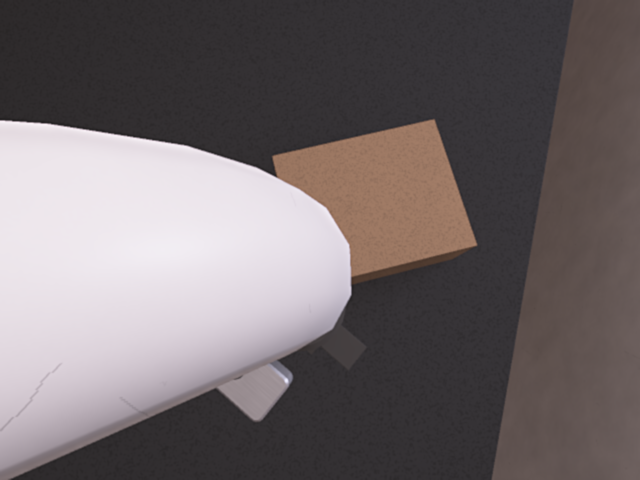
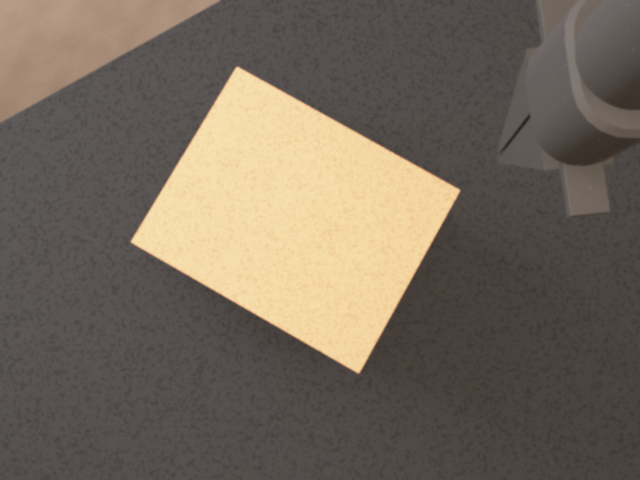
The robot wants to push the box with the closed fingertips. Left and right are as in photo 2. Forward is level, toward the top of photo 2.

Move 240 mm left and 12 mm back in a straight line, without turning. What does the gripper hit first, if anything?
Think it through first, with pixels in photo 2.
Path of the gripper's tip: [507, 156] to [164, 173]
Height above the table: 128 mm to 128 mm
Nothing is in the way.
Answer: Nothing
